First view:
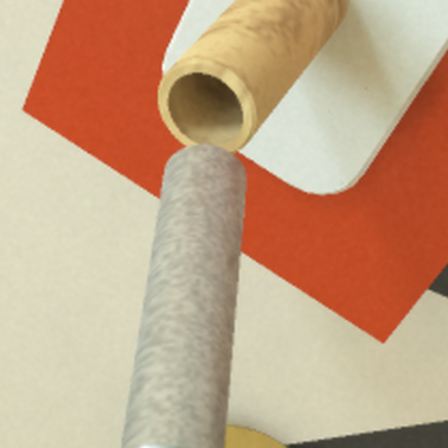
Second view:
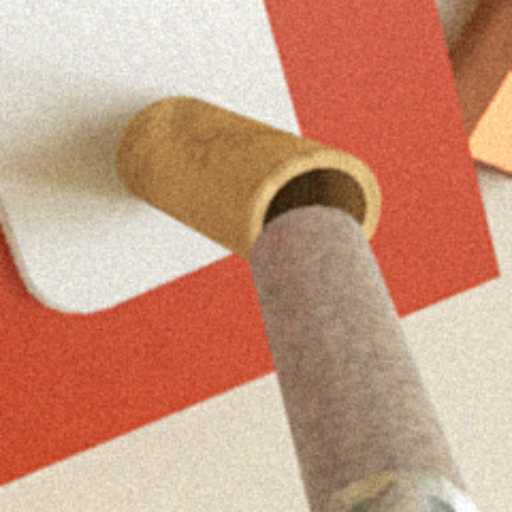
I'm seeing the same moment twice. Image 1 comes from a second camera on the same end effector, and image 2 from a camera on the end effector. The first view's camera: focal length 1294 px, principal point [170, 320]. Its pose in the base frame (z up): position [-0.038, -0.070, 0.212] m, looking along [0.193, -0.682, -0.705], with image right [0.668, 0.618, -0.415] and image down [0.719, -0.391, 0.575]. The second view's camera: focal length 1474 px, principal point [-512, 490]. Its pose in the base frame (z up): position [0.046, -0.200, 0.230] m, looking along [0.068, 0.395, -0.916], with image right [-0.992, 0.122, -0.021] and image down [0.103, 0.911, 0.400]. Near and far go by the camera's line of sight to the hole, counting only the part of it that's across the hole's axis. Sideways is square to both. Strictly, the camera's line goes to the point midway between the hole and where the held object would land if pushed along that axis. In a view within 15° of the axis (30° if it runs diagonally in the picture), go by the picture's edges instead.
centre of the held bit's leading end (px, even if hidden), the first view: [205, 172]
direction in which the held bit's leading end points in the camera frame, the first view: [0.09, -0.69, 0.71]
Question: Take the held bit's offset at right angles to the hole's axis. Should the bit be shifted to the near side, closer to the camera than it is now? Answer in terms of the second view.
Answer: No
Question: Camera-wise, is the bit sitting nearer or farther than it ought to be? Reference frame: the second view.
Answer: nearer
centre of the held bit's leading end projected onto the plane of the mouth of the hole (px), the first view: [233, 137]
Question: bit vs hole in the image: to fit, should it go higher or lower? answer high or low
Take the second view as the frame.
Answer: high
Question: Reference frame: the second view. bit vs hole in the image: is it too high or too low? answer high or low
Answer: low
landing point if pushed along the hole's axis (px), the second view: [263, 228]
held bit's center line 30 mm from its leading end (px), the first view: [182, 369]
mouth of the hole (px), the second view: [314, 217]
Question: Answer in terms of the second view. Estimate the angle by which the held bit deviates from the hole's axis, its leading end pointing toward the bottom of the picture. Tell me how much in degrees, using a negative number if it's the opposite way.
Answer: -16.8
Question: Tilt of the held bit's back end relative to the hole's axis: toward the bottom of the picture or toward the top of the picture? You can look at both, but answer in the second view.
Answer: down
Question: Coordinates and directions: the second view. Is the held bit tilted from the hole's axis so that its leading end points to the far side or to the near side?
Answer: far side
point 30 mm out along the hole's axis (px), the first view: [84, 251]
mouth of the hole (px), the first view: [205, 110]
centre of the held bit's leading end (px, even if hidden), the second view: [306, 250]
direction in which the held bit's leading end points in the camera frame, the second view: [0.30, -0.55, 0.78]
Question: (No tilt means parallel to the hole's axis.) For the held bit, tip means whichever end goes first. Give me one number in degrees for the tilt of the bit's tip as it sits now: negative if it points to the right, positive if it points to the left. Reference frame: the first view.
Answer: +18.8°
